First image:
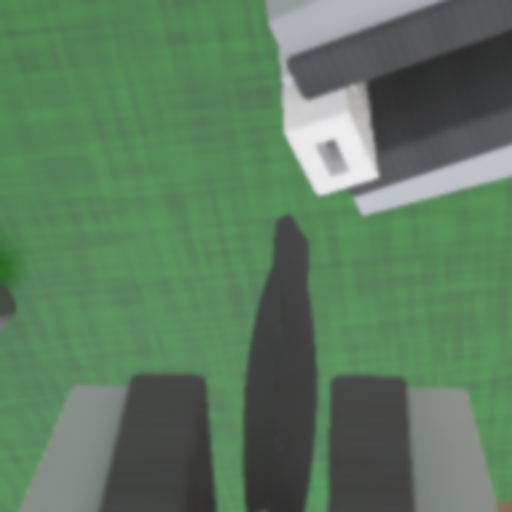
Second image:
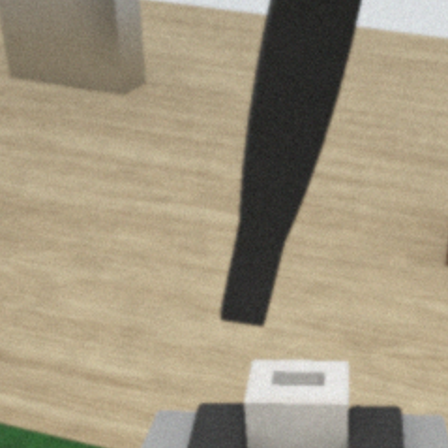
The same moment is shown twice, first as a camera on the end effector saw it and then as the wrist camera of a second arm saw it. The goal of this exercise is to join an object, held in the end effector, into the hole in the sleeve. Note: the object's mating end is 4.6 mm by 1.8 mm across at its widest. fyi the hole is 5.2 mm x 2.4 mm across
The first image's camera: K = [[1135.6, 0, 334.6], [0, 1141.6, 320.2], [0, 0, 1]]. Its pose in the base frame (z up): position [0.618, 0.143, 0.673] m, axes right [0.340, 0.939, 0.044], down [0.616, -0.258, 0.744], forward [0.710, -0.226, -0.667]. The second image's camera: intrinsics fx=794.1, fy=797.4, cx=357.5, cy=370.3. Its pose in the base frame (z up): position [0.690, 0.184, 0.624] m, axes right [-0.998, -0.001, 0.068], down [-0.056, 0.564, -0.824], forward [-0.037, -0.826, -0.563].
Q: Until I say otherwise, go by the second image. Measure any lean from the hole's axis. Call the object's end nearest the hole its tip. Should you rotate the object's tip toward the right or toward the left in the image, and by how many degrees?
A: Toward the right, 15°
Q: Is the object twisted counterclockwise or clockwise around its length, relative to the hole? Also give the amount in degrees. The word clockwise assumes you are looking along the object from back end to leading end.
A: counterclockwise, 9°
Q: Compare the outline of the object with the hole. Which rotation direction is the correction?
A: Clockwise
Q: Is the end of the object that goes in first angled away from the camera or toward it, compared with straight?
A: away
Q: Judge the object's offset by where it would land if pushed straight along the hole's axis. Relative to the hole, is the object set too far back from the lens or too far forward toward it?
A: Too far back from the lens, 7.8 mm.
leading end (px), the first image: (293, 230)
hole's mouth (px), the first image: (332, 158)
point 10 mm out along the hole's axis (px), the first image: (339, 225)
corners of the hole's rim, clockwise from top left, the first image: (313, 144), (335, 137), (351, 171), (330, 177)
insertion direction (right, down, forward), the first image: [-0.07, -0.77, 0.63]
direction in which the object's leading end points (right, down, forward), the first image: [0.01, -0.59, 0.80]
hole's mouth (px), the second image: (298, 378)
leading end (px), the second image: (241, 319)
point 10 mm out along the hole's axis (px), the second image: (295, 288)
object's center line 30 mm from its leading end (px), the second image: (311, 20)
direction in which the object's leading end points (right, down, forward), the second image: [-0.27, 0.78, 0.56]
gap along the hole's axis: 2.4 mm
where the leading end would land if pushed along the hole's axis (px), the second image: (243, 338)
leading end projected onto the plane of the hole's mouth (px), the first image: (292, 215)
